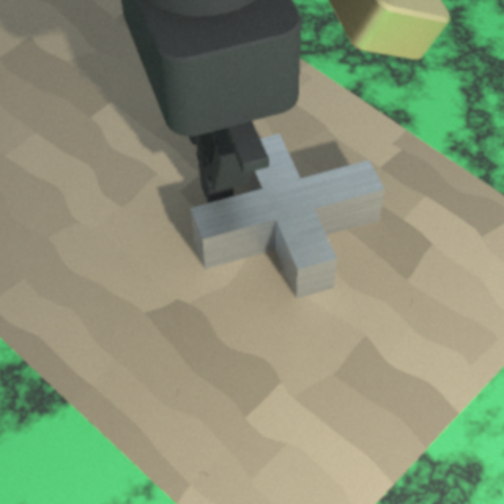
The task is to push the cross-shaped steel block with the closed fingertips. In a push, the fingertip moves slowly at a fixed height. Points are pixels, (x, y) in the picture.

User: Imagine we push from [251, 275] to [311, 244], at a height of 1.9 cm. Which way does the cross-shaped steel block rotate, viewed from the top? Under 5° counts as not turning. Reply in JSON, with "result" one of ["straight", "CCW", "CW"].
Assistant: {"result": "CCW"}

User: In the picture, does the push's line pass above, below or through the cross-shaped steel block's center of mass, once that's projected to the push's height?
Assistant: Below it

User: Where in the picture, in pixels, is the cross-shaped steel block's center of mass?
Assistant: [287, 214]

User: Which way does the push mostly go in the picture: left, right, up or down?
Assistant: right
